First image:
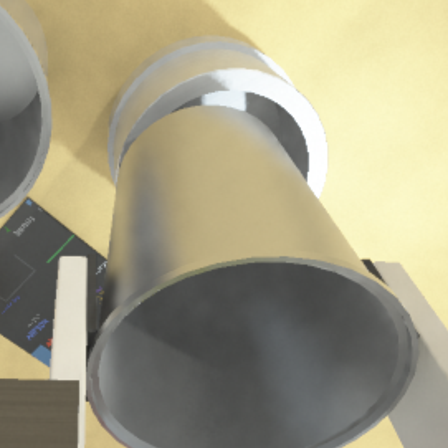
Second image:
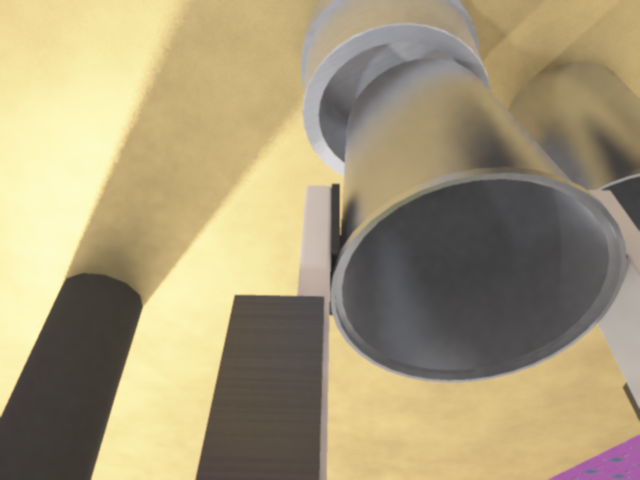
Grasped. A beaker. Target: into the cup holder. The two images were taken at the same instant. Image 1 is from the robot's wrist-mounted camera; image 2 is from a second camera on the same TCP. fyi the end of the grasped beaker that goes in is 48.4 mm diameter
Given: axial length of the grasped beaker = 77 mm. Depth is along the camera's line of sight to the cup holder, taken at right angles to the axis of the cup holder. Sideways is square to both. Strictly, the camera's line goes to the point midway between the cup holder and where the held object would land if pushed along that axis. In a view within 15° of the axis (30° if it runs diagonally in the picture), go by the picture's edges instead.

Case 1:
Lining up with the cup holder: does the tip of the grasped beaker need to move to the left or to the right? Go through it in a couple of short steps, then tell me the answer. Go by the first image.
Leading end at [199, 186], cup holder at [220, 180]
Gap along the axis ≈ 7.5 mm
Pushed straight in, it lands at [195, 177]
Its miss has a component of 21.3 px to the left
Scale that way ≈ 3.46 px/mm
Offset = 21.3 / 3.46 = 6.2 mm
Answer: right
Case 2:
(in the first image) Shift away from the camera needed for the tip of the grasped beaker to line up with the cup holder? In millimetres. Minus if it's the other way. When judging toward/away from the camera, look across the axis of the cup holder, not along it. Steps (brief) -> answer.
The first image: leading end at [199, 186], cup holder at [220, 180]
The second image: leading end at [419, 131], cup holder at [395, 116]
Let g be the gap along the axis, d the offset away from the first image's camera, and s the offset to the right in the first image
s ≈ -6.2 mm
In the first image it looks -1.2 mm out along the axis: 0.4 g + 0.91 d + 0.04 s = -1.2
In the second image it looks 6.2 mm out along the axis: 0.55 g - 0.8 d + 0.24 s = 6.2
Solving: g = 7.6 mm, d = -4.4 mm
Answer: 4.4
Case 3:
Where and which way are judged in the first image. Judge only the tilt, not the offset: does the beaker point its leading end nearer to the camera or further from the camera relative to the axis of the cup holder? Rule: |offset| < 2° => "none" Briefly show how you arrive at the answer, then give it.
If it were straight, the beaker would be seen about 24° from end-on
It's seen about 30° from end-on
Its rear end leans 30 - 24 = 6° further from the camera, so its leading end points nearer to the camera
Answer: nearer
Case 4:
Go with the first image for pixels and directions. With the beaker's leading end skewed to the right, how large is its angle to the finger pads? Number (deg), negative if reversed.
1
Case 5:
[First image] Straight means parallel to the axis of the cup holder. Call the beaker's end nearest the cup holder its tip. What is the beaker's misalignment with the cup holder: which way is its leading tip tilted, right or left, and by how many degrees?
Right, 5 degrees
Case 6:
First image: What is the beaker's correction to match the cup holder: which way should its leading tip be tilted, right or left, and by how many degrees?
Left, 5 degrees
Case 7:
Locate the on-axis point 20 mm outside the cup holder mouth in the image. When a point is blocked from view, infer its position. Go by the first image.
[233, 207]
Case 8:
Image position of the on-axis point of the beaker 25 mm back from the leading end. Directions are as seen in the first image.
[210, 235]
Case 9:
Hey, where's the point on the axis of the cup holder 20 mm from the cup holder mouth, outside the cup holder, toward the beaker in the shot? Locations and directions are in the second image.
[400, 152]
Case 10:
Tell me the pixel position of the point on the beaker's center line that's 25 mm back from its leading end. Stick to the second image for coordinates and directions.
[432, 170]
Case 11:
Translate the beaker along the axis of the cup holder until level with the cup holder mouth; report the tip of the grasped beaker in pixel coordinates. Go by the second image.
[417, 118]
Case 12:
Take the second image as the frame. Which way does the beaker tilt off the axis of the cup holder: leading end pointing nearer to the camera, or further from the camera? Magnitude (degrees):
further, 7°
